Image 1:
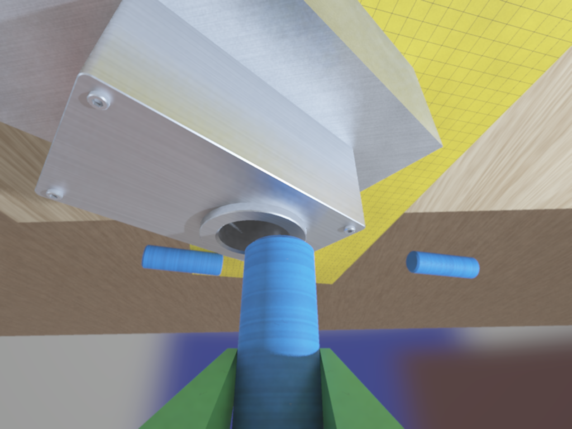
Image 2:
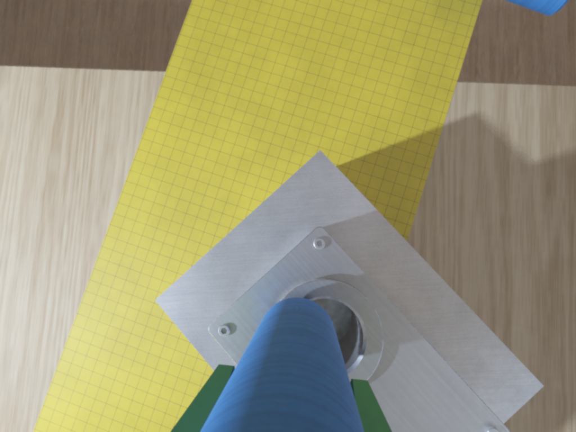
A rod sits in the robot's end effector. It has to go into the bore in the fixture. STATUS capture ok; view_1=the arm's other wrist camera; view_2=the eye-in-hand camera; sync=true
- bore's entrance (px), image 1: x=253, y=239
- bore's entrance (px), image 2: x=325, y=337
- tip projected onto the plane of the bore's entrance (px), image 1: x=279, y=240
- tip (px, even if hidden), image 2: x=297, y=334
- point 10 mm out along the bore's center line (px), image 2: x=326, y=347
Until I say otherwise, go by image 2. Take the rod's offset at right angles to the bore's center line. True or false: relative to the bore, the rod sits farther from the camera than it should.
False
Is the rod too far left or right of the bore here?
left
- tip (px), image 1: x=279, y=248
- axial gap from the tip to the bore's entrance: 3.8 mm
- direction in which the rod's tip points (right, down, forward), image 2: [0.05, 0.07, 1.00]
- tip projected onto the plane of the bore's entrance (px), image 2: x=297, y=331
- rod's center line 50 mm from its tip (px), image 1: x=278, y=388
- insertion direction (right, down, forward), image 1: [-0.01, -0.84, 0.54]
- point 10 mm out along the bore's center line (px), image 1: x=252, y=261
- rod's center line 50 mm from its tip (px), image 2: x=288, y=408
